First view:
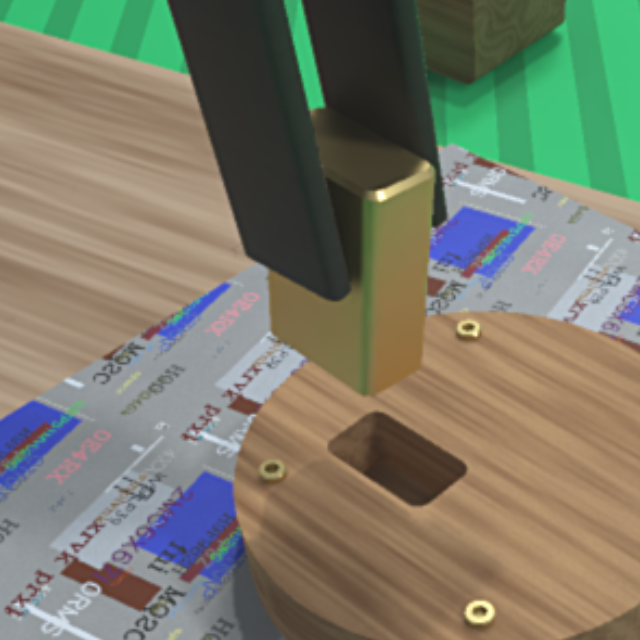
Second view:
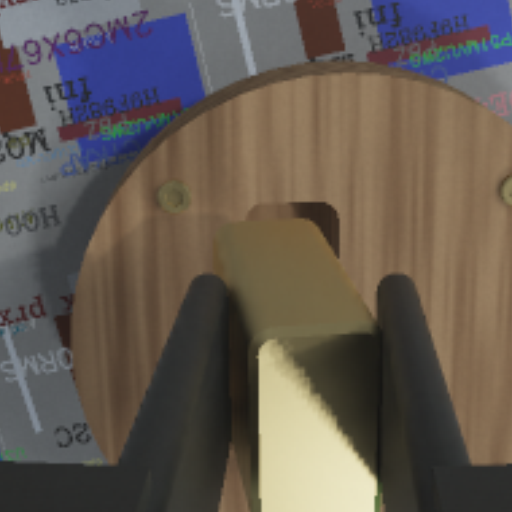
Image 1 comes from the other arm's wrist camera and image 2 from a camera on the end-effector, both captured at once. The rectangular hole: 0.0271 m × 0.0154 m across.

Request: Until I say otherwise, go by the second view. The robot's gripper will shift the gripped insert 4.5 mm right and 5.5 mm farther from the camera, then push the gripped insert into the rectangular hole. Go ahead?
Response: No. Swing the gripped insert's back end 6 deg left and 4 deg closer to the camera, pivoting on its leading end. Then make that move, and push it straight in.
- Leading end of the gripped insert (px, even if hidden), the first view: [345, 350]
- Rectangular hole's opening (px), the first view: [396, 457]
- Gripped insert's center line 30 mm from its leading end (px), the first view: [347, 199]
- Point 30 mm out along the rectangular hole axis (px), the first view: [383, 335]
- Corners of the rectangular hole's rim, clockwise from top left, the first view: [321, 447], [376, 407], [473, 468], [418, 511]
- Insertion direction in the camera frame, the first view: [0.03, 0.63, 0.77]
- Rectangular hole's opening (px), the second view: [292, 281]
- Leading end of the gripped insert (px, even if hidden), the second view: [267, 307]
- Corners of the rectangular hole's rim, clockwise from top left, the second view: [245, 203], [339, 201], [338, 355], [248, 358]
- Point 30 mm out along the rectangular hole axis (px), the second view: [304, 345]
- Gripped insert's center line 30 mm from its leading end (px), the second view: [304, 401]
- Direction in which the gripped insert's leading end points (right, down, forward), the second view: [-0.20, -0.25, 0.95]
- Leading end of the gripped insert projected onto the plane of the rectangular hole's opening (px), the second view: [261, 254]
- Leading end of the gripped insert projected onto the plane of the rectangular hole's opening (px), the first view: [360, 460]
